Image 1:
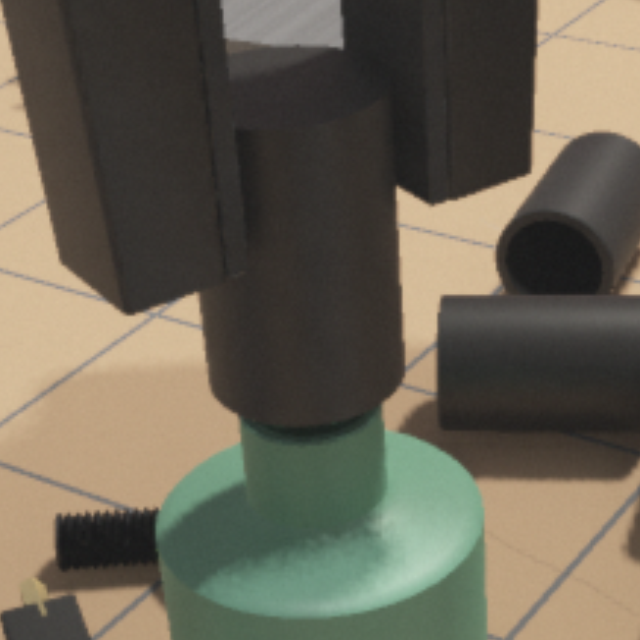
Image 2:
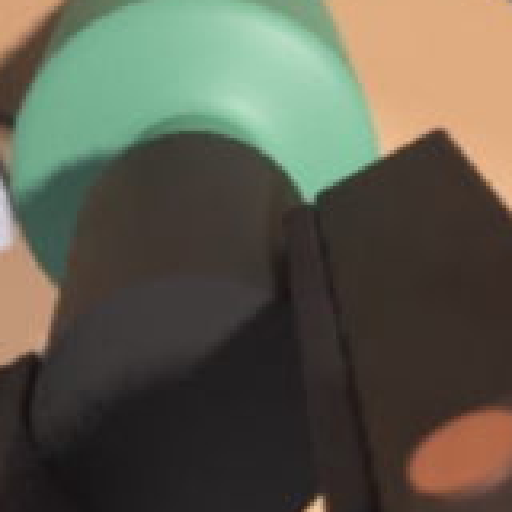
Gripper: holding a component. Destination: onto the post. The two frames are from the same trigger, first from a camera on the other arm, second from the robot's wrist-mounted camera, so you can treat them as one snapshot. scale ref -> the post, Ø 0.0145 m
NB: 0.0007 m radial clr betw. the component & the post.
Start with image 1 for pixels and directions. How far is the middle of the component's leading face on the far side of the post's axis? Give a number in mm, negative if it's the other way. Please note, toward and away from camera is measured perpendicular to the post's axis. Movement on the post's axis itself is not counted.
0.0
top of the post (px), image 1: (310, 403)
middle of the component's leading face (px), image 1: (307, 375)
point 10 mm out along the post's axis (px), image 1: (302, 315)
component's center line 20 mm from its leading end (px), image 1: (291, 188)
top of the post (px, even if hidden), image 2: (194, 231)
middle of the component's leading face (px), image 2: (194, 245)
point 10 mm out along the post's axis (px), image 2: (193, 277)
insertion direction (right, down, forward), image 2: [0.00, -0.39, 0.92]
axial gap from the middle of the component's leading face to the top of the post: 3.3 mm
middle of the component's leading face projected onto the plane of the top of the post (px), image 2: (194, 231)
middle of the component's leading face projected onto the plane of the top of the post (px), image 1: (310, 403)
